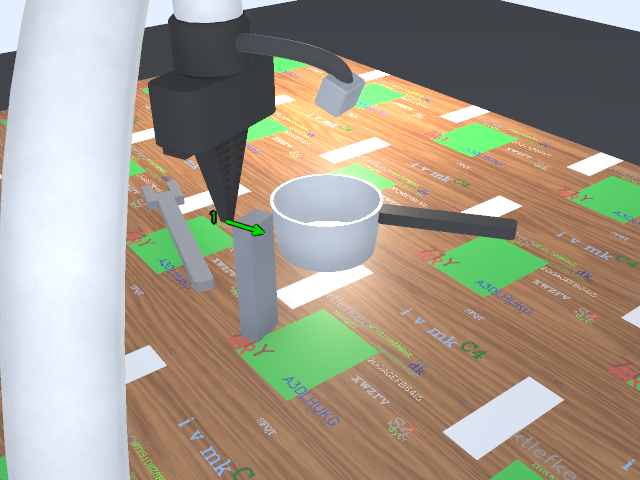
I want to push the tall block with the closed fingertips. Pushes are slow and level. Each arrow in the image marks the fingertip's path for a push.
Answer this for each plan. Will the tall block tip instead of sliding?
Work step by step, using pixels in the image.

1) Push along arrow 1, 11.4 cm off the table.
Center of mass: (256, 277)
Path: (227, 221) to (262, 232)
The push is 11.4 cm up, and the edge of the base is 1.0 cm past the center of mass.
Tipping takes table friction over about 0.1, and most tables have more.
Answer: Yes
